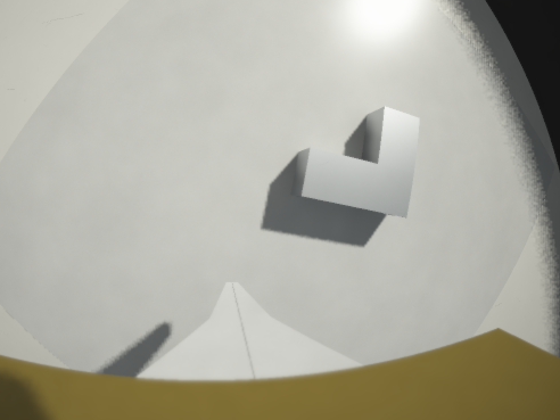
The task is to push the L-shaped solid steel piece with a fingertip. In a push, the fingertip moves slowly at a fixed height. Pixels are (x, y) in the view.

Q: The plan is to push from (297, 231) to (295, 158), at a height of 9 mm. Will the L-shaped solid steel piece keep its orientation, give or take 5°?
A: No

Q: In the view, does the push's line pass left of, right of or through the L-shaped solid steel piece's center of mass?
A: Left of it

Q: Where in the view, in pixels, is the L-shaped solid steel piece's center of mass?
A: (366, 169)

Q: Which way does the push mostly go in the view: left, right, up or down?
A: up
